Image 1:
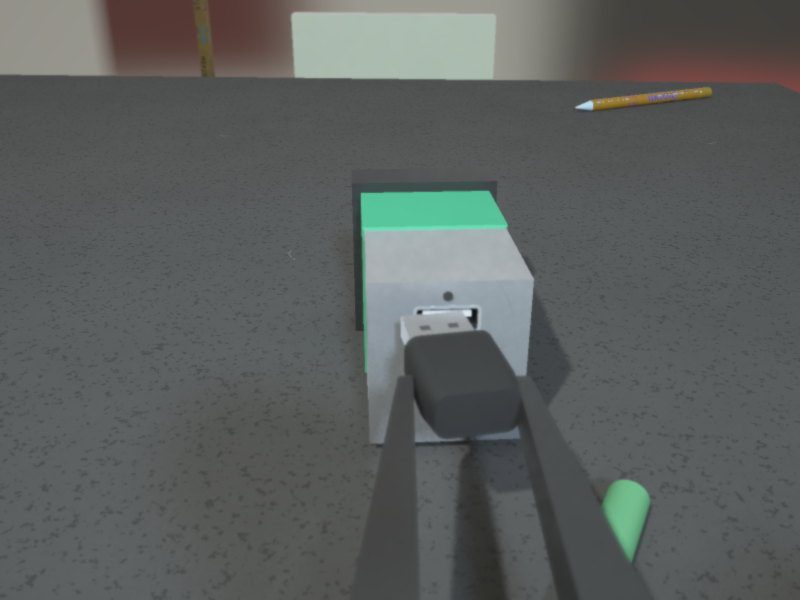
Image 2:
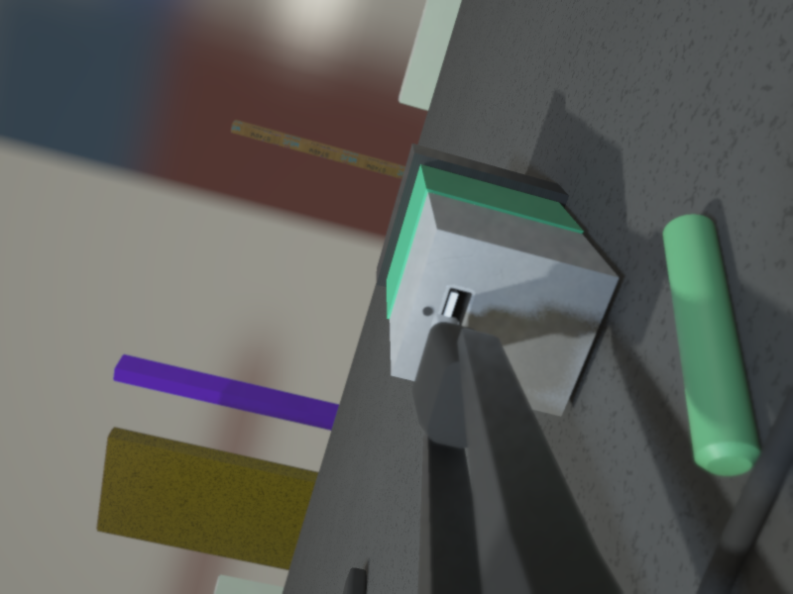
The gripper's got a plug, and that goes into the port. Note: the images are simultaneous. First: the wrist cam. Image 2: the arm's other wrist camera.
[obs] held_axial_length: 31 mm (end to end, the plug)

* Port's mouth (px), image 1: [447, 319]
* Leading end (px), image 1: [431, 323]
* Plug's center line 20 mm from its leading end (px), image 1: [459, 377]
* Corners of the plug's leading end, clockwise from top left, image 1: [400, 315], [462, 310], [461, 331], [400, 336]
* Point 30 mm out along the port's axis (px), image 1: [468, 401]
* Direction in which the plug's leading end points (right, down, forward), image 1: [-0.20, -0.42, 0.88]
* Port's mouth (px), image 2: [452, 317]
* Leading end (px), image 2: [437, 344]
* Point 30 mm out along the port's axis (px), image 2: [468, 389]
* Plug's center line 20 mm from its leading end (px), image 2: [451, 380]
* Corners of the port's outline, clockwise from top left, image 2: [449, 286], [472, 292], [454, 346], [432, 341]
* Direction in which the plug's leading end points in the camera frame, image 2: [-0.06, -0.25, 0.97]
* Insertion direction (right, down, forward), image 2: [-0.02, -0.37, 0.93]
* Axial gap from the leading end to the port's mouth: 6.4 mm
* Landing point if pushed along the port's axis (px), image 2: [435, 330]
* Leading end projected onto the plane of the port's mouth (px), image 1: [428, 308]
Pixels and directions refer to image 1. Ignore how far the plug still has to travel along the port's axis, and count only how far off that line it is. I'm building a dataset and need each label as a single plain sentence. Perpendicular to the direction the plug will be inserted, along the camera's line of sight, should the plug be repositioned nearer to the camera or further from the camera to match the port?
It should be repositioned further from the camera.
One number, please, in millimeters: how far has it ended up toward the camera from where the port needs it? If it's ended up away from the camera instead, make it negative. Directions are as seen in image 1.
+3.2 mm
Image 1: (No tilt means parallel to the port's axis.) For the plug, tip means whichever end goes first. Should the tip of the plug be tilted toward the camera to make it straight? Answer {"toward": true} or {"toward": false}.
{"toward": false}
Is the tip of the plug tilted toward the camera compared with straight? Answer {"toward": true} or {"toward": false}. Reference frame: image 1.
{"toward": true}
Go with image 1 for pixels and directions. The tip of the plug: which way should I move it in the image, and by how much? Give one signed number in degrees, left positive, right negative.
-8°
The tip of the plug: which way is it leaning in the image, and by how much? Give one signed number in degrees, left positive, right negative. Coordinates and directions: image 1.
8°
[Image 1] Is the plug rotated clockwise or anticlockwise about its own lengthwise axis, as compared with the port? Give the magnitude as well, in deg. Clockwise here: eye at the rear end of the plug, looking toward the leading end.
0 degrees
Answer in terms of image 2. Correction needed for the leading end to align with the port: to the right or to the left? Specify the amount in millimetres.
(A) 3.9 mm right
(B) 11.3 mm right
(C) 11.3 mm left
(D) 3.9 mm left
A
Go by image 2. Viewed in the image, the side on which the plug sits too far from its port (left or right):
Left
